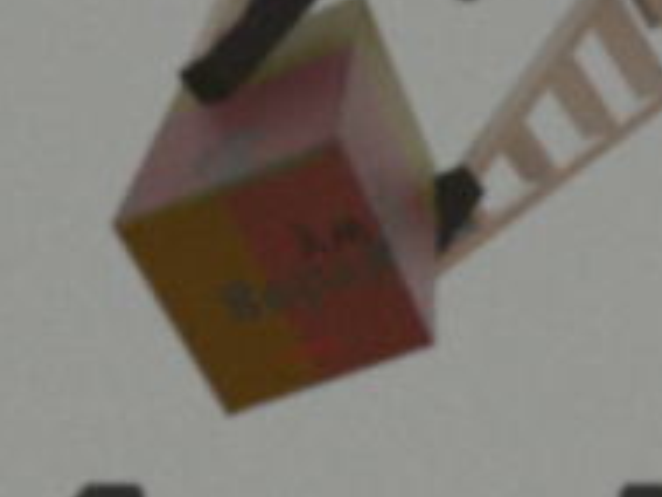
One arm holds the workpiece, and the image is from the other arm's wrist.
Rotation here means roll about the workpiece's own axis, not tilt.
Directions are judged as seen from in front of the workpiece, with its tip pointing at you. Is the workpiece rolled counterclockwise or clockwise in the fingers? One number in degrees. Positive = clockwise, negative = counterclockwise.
14

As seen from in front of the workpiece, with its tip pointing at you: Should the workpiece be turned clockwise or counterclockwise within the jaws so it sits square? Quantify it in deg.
Counterclockwise, 14°

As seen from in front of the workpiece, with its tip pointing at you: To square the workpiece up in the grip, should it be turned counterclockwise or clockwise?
Counterclockwise

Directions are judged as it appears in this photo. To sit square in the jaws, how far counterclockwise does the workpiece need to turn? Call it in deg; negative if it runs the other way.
14
